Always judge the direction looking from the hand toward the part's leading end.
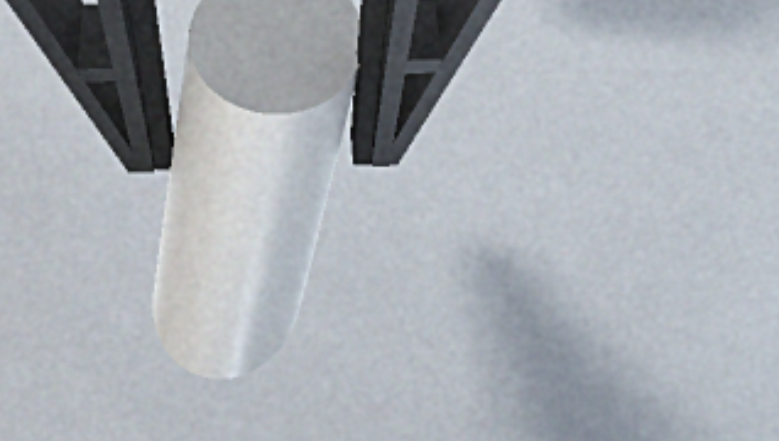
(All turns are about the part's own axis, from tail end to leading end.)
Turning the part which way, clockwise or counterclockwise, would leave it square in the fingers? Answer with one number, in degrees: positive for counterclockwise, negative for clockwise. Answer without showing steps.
+11
